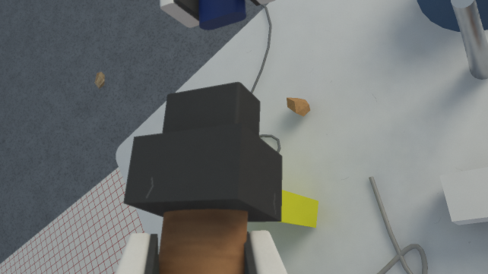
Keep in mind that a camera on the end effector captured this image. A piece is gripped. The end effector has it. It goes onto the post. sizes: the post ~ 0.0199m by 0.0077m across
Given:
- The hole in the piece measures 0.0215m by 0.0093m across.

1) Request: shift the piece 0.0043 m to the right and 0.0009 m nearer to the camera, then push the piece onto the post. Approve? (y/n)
No. Swing the piece's rear end 6 degrees to the right and 6 degrees further from the camera, pivoting on its leading end. Then make that move, and push it straight on.
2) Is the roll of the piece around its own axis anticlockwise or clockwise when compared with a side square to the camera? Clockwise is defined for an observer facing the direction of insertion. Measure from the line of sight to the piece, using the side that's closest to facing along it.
Anticlockwise
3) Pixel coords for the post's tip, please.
(222, 21)
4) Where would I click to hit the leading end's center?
(213, 98)
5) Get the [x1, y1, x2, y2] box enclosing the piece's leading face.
[165, 80, 261, 112]
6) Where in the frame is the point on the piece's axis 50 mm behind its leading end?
(201, 238)
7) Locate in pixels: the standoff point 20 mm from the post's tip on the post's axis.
(224, 68)
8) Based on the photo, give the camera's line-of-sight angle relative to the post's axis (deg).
62 degrees
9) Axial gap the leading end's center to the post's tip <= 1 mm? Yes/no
No
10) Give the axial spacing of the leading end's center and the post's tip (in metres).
0.0311 m
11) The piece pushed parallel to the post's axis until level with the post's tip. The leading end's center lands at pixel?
(211, 23)
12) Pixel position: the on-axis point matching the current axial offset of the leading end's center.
(225, 96)
